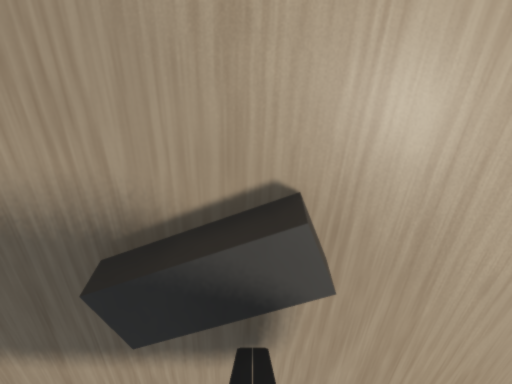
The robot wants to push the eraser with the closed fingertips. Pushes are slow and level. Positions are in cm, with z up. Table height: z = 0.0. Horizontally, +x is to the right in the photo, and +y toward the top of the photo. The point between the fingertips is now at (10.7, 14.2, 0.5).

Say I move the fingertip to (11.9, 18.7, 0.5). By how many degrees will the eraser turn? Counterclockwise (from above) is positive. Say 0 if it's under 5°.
25

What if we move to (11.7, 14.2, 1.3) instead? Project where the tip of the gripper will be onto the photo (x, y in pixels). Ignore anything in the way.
(285, 379)
